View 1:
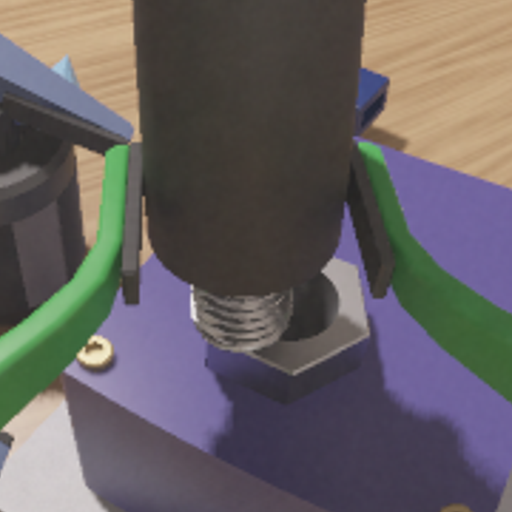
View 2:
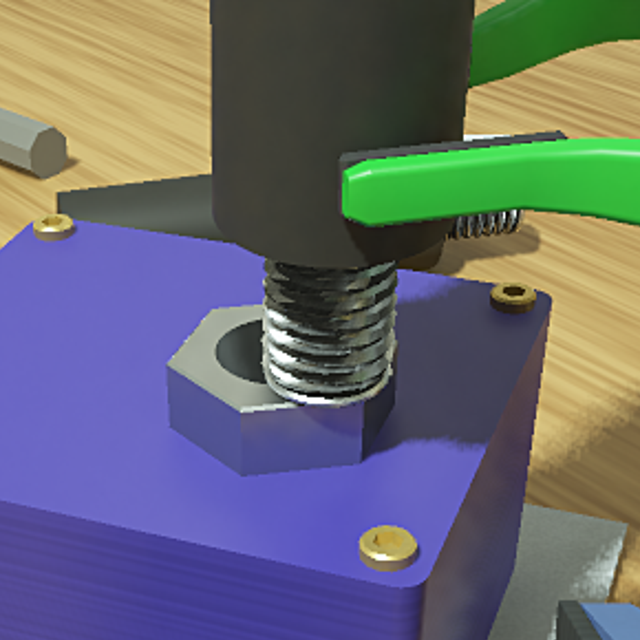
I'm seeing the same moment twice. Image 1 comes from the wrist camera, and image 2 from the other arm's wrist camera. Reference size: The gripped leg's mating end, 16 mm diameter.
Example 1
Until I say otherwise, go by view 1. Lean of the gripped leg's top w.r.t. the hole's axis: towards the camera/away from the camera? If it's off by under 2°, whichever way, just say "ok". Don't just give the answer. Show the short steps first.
If it were straight, the gripped leg would be seen about 38° from end-on
It's seen about 37° from end-on
Its top leans 38 - 37 = 1° towards the camera, so its lower end points away from the camera
Answer: ok

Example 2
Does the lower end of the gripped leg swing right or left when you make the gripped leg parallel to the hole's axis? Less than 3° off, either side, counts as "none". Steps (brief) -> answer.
Lower end at (241, 315)
50 mm back along its center line: (248, 49)
If it were straight, that would be at (266, 49)
The difference has a component of 17.7 px left
At about 8.52 px/mm, that's 17.7 / 8.52 = 2.1 mm
Its top leans asin(2.1 / 50) = 2° that way, so its lower end points right
Answer: none

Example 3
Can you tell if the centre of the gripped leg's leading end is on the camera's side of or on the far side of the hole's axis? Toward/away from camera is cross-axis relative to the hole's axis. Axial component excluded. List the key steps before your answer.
View 1: lower end at (241, 315), hole at (287, 299)
View 2: lower end at (326, 374), hole at (283, 350)
Let g be the gap along the axis, d the offset away from view 1's camera, and s the offset to the right in view 1
s ≈ -7.1 mm
In view 1 it looks -3.9 mm out along the axis: 0.64 g + 0.77 d + 0.04 s = -3.9
In view 2 it looks -3.0 mm out along the axis: 0.87 g - 0.02 d + 0.49 s = -3.0
Solving: g = 0.4 mm, d = -5.1 mm
Answer: camera's side

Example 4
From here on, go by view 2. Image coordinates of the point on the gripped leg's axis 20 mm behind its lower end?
(332, 222)

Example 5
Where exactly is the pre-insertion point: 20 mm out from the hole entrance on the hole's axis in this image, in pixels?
(283, 198)

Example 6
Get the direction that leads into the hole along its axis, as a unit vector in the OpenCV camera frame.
[0.02, 0.76, 0.65]

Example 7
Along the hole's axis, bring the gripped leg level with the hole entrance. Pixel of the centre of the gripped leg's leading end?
(326, 378)

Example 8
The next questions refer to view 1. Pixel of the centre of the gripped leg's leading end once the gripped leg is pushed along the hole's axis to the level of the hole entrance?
(240, 317)

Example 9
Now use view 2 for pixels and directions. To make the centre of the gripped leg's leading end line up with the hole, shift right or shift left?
left
